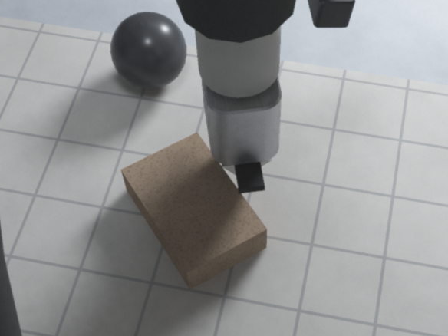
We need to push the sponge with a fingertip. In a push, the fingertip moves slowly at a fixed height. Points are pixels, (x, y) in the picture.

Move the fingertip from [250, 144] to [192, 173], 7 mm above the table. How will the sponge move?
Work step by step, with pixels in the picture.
In the picture, it goes mostly left.
The center of mass is at [193, 208]. Projected to the push's height, it's at [194, 213].
The push's line passes above the center of mass.
Pushing left, above the center of mass, turns it counterclockwise.
Answer: It slides, and turns counterclockwise by about 20° (seen from above).
